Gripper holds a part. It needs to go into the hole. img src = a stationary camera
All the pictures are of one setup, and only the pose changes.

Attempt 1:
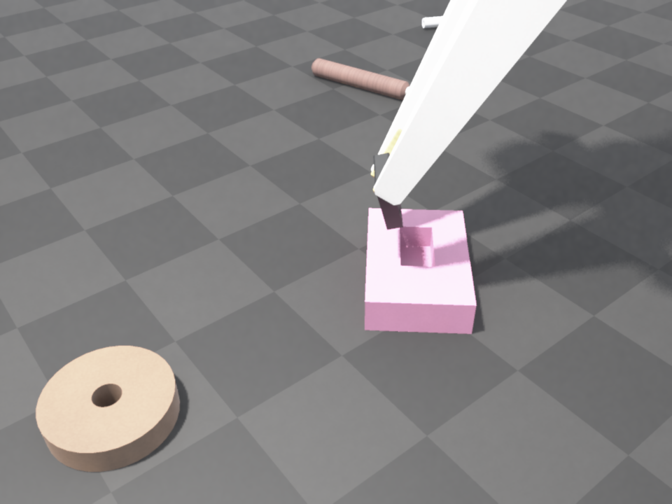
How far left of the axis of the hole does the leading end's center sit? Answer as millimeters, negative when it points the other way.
9
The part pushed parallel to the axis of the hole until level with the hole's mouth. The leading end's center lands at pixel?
(392, 246)

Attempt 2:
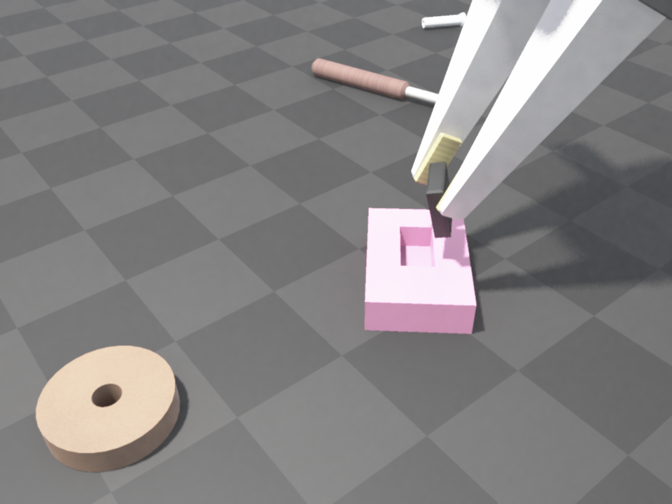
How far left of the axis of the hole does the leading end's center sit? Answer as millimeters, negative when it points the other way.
-9
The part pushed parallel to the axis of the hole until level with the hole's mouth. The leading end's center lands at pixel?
(441, 247)

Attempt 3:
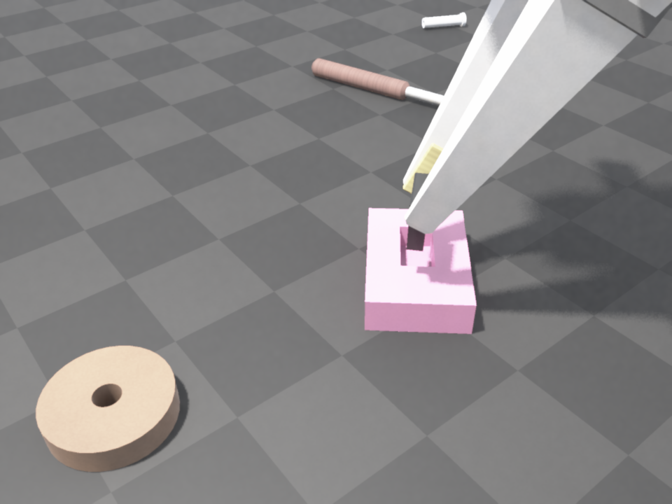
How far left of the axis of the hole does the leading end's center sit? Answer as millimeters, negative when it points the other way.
0
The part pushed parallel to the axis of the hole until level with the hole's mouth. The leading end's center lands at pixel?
(414, 261)

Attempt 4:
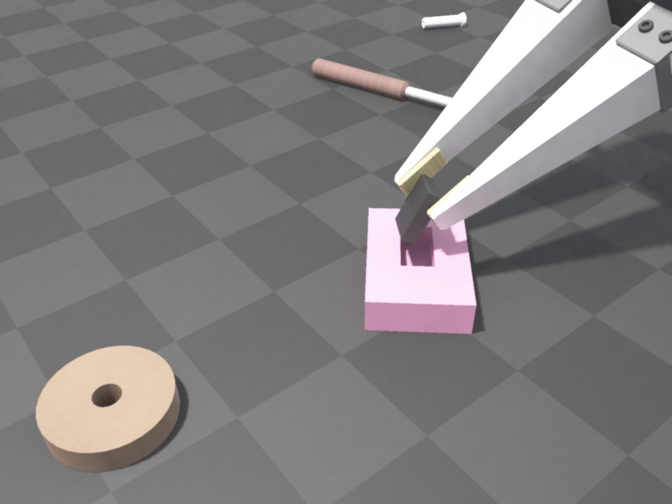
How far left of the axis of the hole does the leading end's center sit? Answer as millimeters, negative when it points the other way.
5
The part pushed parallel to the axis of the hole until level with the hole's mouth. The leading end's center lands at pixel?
(402, 242)

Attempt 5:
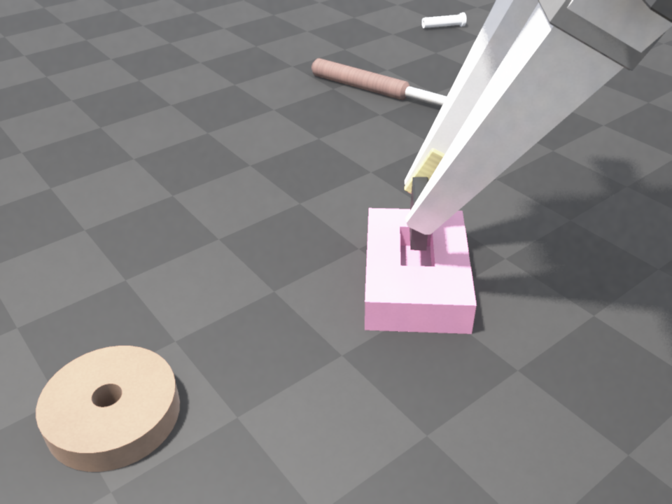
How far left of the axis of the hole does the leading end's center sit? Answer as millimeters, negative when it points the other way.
0
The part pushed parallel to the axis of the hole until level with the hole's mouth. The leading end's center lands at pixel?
(416, 245)

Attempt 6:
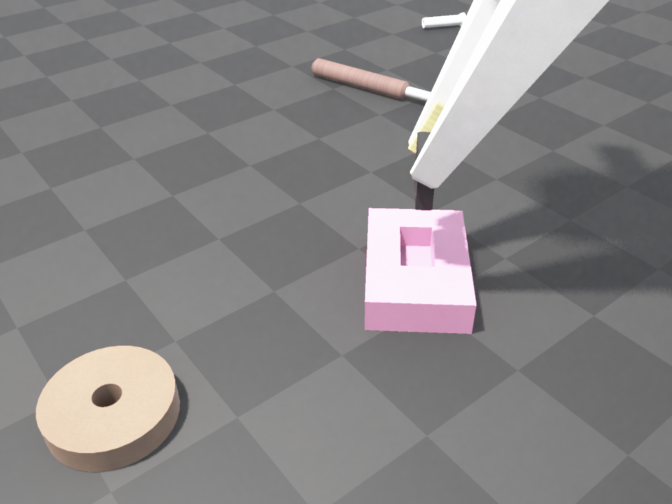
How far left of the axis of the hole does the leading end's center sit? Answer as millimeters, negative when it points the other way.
-1
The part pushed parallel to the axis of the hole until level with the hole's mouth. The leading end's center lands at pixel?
(418, 250)

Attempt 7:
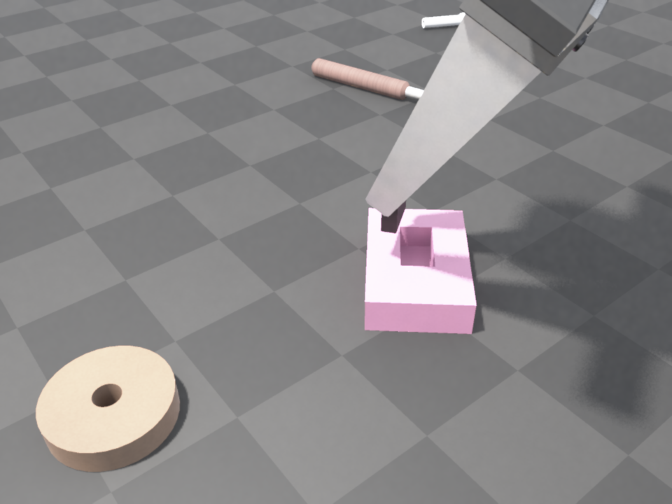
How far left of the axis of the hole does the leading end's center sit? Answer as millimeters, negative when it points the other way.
9
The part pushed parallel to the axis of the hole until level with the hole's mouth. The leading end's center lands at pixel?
(392, 245)
